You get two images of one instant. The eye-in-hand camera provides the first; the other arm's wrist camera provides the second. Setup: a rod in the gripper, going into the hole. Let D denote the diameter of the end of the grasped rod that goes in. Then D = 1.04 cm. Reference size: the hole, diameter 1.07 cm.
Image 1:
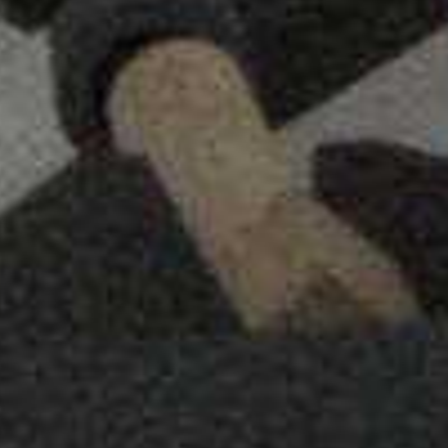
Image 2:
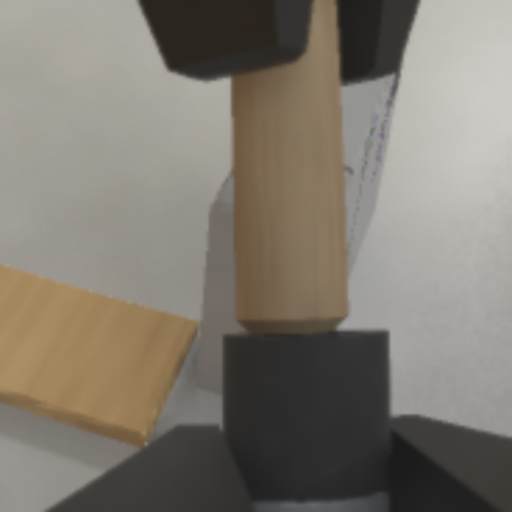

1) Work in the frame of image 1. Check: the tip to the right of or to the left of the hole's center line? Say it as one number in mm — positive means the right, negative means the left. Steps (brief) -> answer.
Tip at (177, 97), hole at (156, 92)
Gap along the axis ≈ 0.2 mm
Pushed straight in, it lands at (177, 96)
Its miss has a component of 18.4 px to the right
Scale that way ≈ 13.3 px/mm
Offset = 18.4 / 13.3 = 1.4 mm
Answer: 1.4
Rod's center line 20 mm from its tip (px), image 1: (216, 214)
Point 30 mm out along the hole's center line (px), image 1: (206, 282)
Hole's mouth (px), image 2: (306, 333)
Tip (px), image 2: (292, 332)
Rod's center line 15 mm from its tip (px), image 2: (288, 171)
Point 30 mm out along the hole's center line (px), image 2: (299, 21)
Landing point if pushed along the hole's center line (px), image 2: (292, 334)
